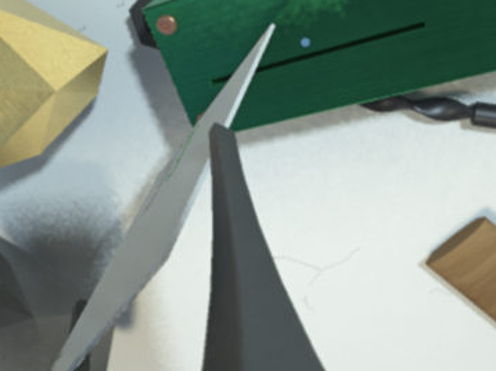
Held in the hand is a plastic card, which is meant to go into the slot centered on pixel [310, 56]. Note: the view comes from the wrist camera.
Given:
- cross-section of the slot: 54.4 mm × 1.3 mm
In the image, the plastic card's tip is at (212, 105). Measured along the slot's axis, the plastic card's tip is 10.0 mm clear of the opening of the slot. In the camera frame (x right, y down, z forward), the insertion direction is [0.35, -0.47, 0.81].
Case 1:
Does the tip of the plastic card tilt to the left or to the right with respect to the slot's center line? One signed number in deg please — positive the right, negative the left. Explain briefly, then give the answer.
Tip at (212, 105)
50 mm back along its center line: (151, 223)
If it were straight, that would be at (135, 210)
The difference has a component of 15.4 px to the right
At about 4.83 px/mm, that's 15.4 / 4.83 = 3.2 mm
Its tail end leans asin(3.2 / 50) = 4° that way, so its tip points to the left
Answer: -4

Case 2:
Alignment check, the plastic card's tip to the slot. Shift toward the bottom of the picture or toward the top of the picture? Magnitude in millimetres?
Up, 12.5 mm

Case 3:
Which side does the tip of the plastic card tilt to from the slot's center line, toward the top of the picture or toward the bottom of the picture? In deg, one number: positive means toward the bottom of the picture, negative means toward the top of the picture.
-3

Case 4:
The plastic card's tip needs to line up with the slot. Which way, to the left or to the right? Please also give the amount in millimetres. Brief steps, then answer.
Tip at (212, 105), slot at (310, 56)
Gap along the axis ≈ 10.0 mm
Pushed straight in, it lands at (223, 90)
Its miss has a component of 84.2 px to the left
Scale that way ≈ 3.94 px/mm
Offset = 84.2 / 3.94 = 21.4 mm
Answer: Right, 21.4 mm

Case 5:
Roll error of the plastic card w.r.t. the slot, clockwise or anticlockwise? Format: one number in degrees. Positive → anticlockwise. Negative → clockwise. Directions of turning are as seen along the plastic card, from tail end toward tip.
35

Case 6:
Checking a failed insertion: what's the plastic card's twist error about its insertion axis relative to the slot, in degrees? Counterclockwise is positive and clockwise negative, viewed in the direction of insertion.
35°
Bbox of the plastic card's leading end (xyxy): [161, 27, 271, 172]
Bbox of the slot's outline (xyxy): [213, 23, 420, 84]
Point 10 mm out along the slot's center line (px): (301, 71)
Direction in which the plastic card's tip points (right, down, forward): [0.29, -0.52, 0.80]
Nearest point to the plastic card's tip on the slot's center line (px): (301, 71)
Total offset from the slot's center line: 24.7 mm
